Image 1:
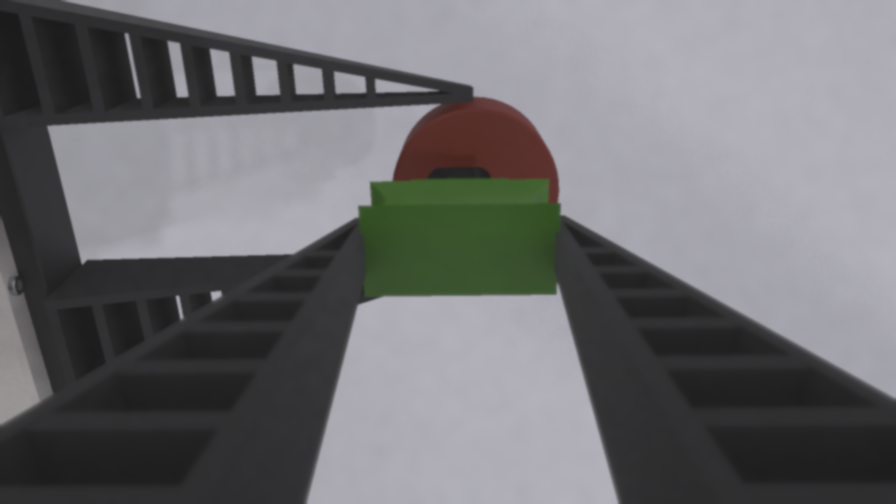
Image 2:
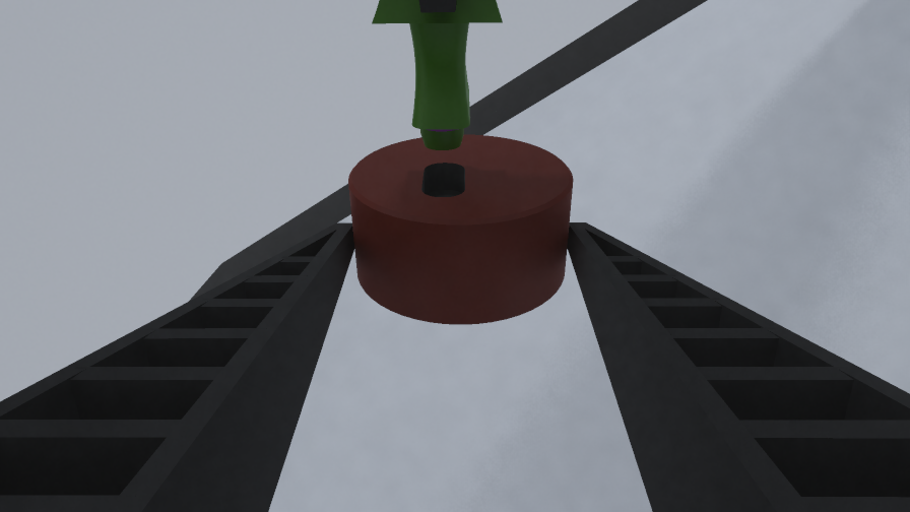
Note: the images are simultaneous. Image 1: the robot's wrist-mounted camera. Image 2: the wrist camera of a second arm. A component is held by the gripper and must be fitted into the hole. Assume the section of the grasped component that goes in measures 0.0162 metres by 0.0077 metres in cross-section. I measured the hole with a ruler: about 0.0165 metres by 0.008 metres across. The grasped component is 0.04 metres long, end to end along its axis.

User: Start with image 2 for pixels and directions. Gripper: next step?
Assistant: It's lined up and straight, so push it straight in.
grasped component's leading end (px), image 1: (459, 191)
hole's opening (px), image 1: (459, 182)
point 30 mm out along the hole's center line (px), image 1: (459, 220)
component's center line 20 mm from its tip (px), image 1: (459, 217)
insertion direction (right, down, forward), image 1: [0.02, -0.37, 0.93]
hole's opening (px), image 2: (443, 179)
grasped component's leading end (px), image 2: (443, 136)
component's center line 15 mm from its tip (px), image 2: (441, 53)
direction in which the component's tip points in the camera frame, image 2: [0.01, 0.87, 0.50]
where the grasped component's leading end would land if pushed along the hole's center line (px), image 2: (443, 179)
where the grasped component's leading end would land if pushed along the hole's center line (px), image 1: (459, 182)
